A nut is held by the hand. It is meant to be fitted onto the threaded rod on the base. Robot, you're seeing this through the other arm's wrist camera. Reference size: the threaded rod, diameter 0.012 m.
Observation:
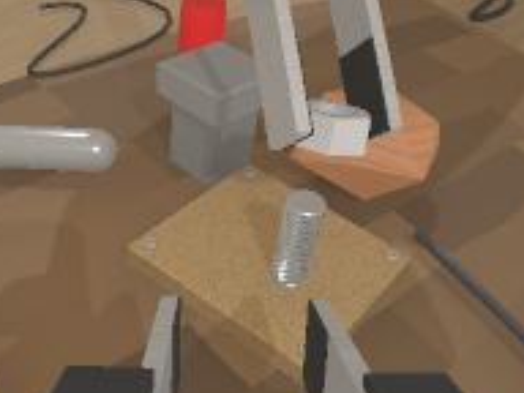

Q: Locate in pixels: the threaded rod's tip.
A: [306, 201]

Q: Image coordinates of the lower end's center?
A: [327, 144]

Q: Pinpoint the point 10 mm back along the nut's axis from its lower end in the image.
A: [333, 109]

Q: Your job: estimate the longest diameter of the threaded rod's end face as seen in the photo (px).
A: 40 px

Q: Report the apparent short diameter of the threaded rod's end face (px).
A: 25 px

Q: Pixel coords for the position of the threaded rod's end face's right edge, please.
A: [325, 206]

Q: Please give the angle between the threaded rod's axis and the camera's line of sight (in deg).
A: 52 degrees

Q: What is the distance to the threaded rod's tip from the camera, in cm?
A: 19.0 cm

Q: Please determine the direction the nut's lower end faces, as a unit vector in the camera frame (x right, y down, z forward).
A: [-0.09, 0.86, 0.50]

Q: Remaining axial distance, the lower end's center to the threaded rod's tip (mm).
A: 19.6 mm

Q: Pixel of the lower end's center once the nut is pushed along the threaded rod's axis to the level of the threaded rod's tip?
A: [314, 200]

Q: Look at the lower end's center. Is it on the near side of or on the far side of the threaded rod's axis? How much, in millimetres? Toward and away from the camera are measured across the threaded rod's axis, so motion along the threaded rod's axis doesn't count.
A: Far side, 1.4 mm

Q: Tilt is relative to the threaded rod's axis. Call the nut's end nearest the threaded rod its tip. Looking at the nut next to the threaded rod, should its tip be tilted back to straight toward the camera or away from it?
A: Its tip should be tilted back away from the camera.
